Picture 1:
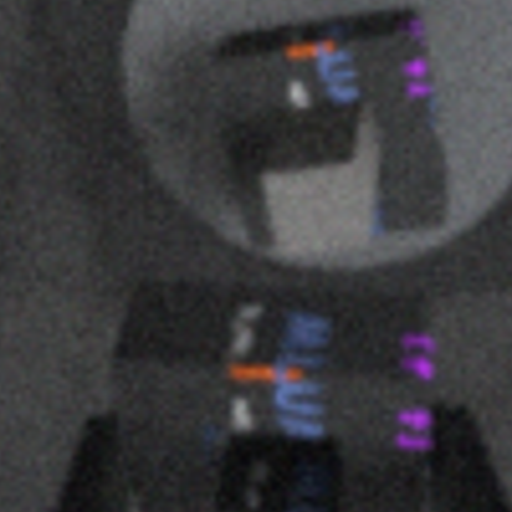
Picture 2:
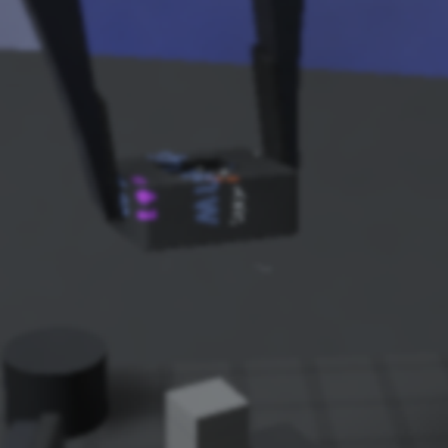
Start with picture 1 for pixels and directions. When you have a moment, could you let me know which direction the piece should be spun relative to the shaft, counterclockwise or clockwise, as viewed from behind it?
Counterclockwise
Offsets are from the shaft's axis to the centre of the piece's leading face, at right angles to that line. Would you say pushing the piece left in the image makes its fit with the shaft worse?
No
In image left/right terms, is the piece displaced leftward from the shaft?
No
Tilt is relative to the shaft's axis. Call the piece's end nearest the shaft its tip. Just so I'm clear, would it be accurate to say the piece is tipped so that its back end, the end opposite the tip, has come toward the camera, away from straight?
No
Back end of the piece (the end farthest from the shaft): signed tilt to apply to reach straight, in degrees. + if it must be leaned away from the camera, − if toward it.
-10°
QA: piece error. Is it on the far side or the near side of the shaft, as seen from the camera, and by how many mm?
Far side, 3.8 mm
